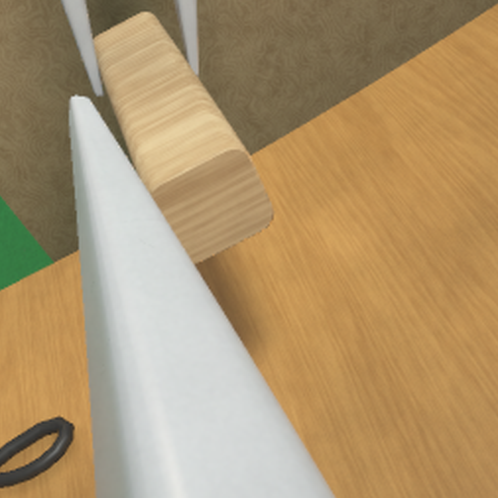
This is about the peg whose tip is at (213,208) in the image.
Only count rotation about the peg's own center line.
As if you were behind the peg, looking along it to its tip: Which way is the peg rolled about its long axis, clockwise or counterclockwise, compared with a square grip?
Clockwise
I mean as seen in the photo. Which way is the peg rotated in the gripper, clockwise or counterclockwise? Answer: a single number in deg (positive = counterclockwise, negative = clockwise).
+17
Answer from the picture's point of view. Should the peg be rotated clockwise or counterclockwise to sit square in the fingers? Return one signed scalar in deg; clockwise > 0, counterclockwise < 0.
+17
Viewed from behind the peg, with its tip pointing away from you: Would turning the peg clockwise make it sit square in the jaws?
No
